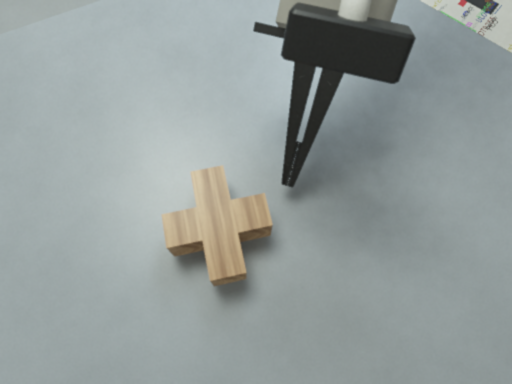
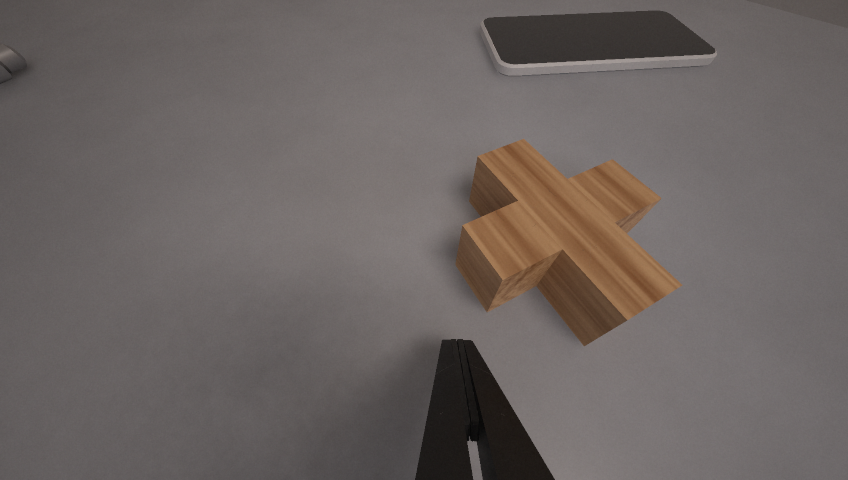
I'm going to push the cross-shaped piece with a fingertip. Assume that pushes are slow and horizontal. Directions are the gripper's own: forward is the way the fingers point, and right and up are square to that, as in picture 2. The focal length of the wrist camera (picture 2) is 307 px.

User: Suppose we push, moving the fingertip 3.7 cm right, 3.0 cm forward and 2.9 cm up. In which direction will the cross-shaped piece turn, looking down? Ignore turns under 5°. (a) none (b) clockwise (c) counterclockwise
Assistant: a

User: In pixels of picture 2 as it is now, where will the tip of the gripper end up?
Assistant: [547, 238]

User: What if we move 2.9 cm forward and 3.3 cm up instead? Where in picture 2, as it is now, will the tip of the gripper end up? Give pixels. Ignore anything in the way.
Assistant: [453, 227]

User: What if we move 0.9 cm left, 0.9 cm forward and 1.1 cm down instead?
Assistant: [428, 358]
